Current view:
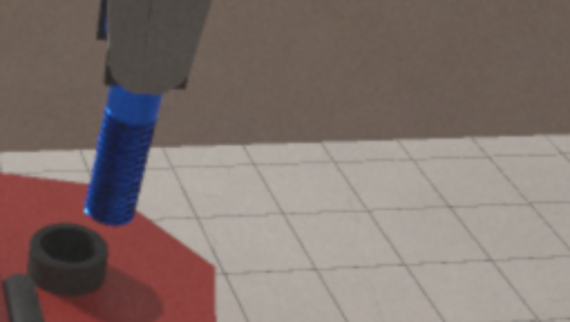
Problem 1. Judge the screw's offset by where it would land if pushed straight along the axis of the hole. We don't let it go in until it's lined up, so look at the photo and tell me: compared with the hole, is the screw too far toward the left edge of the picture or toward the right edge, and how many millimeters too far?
Toward the right edge, 8 mm
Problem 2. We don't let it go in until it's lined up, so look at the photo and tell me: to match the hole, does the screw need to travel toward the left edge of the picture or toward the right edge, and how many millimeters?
Toward the left edge, 8 mm
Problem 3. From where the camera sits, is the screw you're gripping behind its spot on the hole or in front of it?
Behind
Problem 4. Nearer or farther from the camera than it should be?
farther
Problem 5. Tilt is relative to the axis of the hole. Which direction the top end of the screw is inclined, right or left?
It is inclined to the right.
